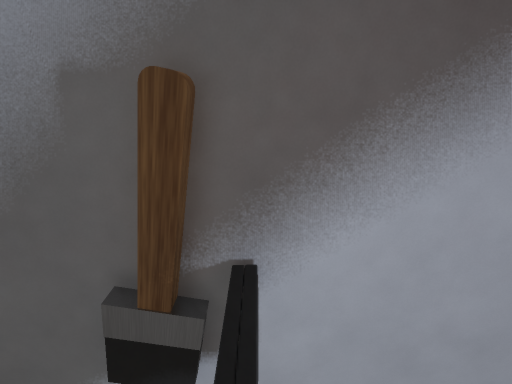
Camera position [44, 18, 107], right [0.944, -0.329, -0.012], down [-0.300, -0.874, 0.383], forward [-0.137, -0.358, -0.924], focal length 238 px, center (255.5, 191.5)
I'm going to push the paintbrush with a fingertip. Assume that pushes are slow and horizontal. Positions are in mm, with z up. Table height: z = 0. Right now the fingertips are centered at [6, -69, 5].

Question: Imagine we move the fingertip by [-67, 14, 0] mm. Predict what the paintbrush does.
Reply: It slides, and turns counterclockwise by about 20° (seen from above).

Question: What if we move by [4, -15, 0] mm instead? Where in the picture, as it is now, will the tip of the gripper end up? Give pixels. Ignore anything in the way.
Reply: [260, 298]
